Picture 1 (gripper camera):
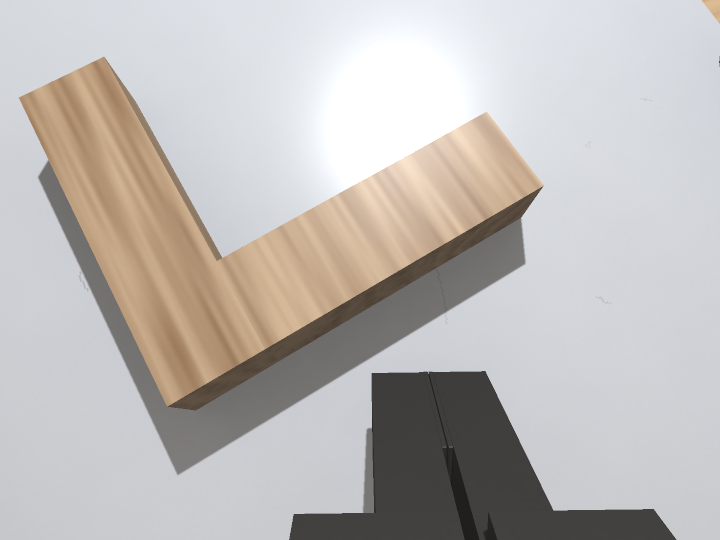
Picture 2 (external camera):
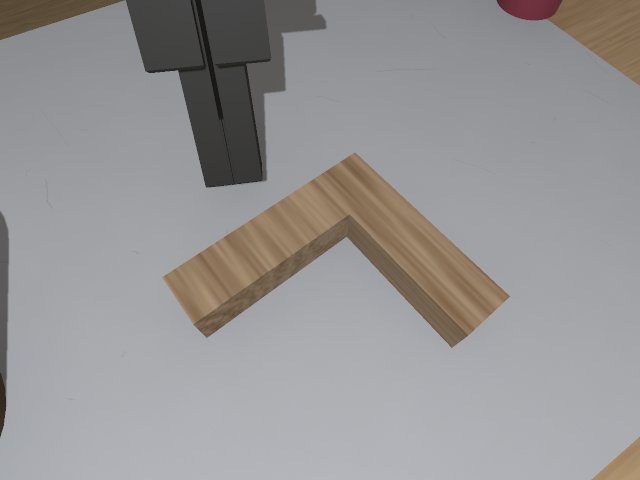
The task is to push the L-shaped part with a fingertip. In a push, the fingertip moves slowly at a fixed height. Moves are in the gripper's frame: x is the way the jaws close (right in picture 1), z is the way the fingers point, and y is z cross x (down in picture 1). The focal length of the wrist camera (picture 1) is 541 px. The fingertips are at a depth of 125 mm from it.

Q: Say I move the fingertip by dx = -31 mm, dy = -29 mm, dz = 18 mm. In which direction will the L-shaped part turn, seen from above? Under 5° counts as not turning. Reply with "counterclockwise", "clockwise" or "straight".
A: straight

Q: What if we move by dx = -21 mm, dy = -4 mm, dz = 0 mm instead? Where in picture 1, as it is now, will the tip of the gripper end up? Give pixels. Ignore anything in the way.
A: (336, 399)

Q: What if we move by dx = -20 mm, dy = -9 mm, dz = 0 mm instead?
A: (337, 378)
